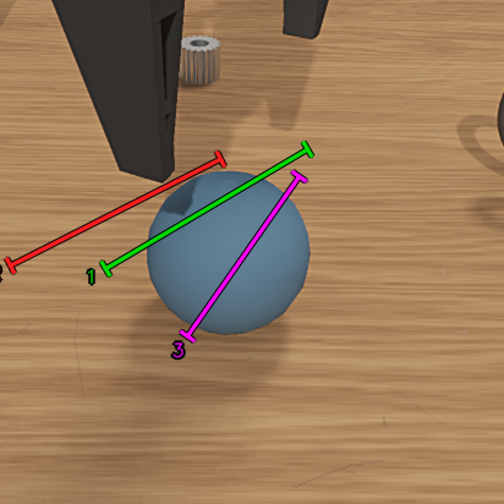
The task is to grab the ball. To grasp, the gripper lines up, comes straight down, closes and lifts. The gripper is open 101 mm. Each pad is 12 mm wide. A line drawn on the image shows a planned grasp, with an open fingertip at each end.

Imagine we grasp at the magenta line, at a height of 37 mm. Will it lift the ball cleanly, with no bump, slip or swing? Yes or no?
Yes
